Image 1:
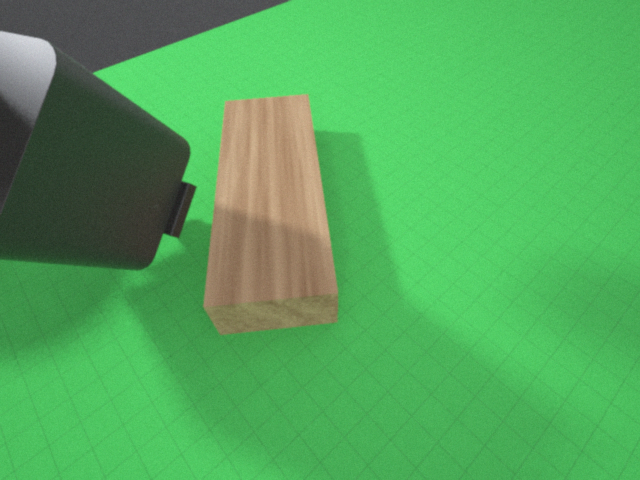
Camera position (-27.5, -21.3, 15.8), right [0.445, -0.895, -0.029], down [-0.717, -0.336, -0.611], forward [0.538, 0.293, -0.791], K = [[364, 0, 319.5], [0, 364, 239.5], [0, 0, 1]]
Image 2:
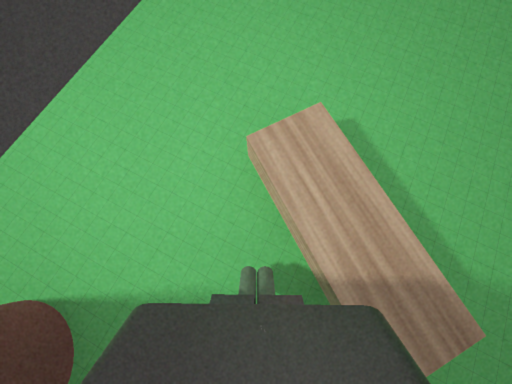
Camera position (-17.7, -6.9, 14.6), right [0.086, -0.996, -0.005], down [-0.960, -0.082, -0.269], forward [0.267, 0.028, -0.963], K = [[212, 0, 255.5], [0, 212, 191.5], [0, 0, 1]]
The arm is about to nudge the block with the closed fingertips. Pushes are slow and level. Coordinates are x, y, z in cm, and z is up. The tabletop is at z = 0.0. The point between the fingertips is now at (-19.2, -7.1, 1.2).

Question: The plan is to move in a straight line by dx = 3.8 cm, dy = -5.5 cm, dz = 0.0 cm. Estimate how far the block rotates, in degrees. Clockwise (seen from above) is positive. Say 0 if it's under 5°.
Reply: 0

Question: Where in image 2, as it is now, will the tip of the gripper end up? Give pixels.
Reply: (349, 220)

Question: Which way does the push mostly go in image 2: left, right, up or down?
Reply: right

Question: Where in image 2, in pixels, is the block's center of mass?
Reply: (341, 226)
